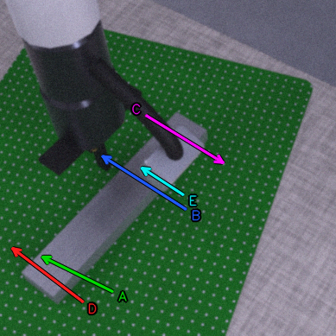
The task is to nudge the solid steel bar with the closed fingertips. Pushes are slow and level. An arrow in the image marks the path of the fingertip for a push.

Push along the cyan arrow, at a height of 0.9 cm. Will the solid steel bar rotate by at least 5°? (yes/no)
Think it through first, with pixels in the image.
The push goes from (183, 194) to (142, 168).
In the image, it goes mostly left.
The center of mass is at (121, 201).
The push's line passes above the center of mass.
Pushing left, above the center of mass, turns it counterclockwise.
Answer: yes
